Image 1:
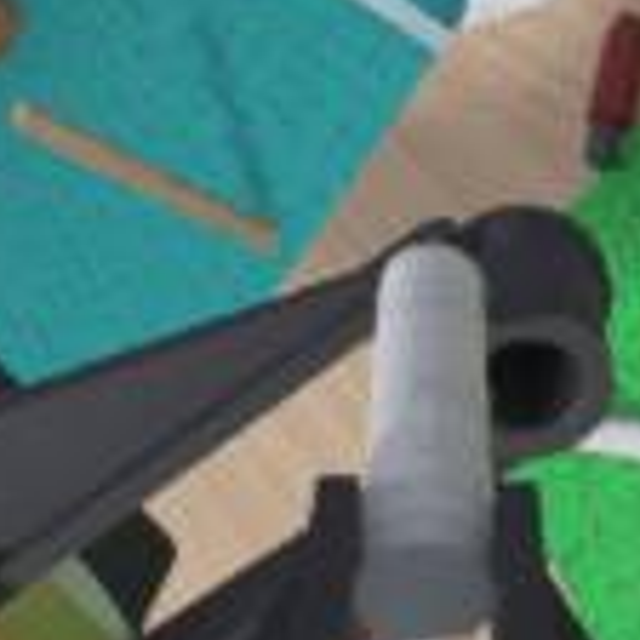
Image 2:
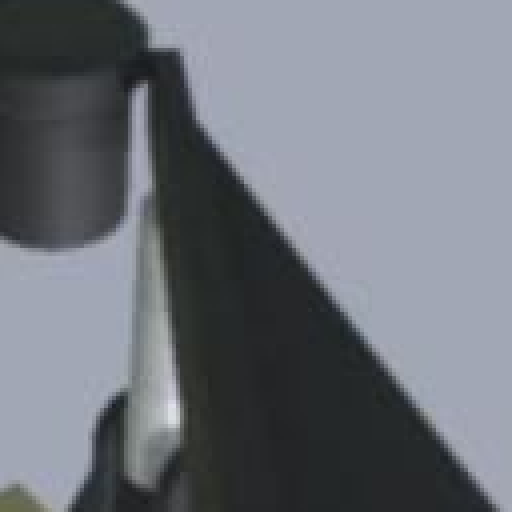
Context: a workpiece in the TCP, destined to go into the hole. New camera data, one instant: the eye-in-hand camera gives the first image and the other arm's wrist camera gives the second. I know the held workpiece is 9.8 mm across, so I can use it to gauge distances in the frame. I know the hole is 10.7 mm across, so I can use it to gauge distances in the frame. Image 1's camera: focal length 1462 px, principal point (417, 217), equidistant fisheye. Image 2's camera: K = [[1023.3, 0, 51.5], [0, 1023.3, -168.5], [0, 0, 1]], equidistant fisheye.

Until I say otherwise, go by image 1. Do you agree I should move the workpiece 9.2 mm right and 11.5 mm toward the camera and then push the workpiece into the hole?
Not yet. That move goes the wrong way. Shift the workpiece 9.2 mm right and 11.5 mm away from the camera. Then slide it straight in.
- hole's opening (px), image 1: (529, 388)
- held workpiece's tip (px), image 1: (432, 290)
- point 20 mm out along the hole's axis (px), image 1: (539, 505)
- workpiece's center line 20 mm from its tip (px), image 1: (429, 399)
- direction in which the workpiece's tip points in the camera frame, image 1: [0.02, -0.42, 0.91]
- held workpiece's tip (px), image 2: (182, 208)
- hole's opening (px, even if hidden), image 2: (51, 204)
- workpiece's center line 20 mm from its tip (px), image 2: (171, 333)
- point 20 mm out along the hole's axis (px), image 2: (51, 329)
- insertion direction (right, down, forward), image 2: [0.00, -0.96, -0.27]
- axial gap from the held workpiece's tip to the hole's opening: 0.1 mm
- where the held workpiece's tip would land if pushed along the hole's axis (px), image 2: (182, 207)
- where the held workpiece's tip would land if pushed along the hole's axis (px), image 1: (432, 289)
